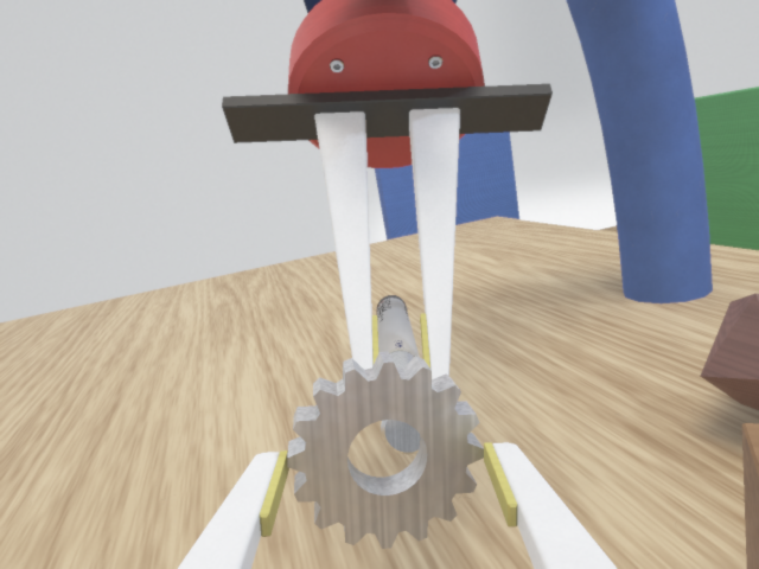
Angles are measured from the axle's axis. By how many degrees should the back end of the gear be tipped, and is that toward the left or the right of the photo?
6.5°, toward the left.
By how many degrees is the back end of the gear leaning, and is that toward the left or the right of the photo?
6.5°, toward the right.
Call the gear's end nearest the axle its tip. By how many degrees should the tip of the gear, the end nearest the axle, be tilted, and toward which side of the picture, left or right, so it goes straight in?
6.5° to the right
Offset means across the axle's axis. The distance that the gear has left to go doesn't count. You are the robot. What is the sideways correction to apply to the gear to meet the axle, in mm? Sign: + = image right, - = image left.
+5.9 mm
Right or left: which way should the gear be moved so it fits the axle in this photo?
right
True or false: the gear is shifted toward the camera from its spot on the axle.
True
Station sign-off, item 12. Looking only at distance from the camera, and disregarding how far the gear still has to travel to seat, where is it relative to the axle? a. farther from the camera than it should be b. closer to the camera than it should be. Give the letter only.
b
